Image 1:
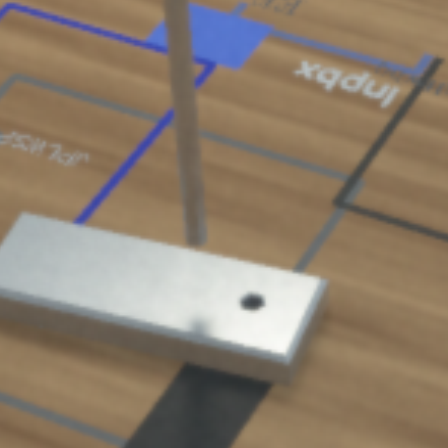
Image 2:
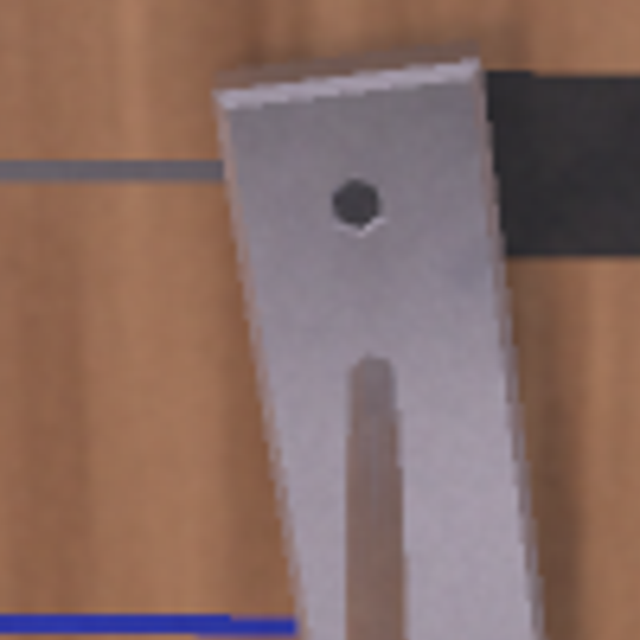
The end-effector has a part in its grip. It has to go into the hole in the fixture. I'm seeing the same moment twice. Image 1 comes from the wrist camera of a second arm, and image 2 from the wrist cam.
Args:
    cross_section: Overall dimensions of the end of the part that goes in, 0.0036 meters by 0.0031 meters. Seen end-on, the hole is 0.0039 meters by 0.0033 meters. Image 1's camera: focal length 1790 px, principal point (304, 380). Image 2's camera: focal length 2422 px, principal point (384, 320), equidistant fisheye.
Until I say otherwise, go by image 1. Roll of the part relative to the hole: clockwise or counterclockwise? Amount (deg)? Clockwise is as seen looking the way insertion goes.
Can't tell exactly from this view: somewhere between 8° clockwise and 24° counterclockwise. I'd look again from closer, or from another side.
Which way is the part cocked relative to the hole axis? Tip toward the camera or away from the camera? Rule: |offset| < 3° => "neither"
neither
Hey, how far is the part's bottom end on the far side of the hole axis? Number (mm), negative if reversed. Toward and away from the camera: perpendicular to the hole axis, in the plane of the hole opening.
4
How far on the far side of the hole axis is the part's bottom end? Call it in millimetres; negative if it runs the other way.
4
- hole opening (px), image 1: (252, 301)
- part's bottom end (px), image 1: (196, 241)
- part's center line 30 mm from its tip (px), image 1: (183, 85)
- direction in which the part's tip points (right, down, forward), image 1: [0.02, 0.68, 0.73]
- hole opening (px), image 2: (357, 206)
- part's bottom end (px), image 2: (372, 376)
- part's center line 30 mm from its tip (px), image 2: (375, 590)
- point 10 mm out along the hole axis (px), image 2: (357, 258)
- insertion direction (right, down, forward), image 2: [-0.01, -0.40, 0.92]
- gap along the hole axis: 10 mm
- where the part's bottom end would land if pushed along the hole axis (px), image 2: (371, 316)
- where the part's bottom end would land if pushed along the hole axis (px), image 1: (200, 290)
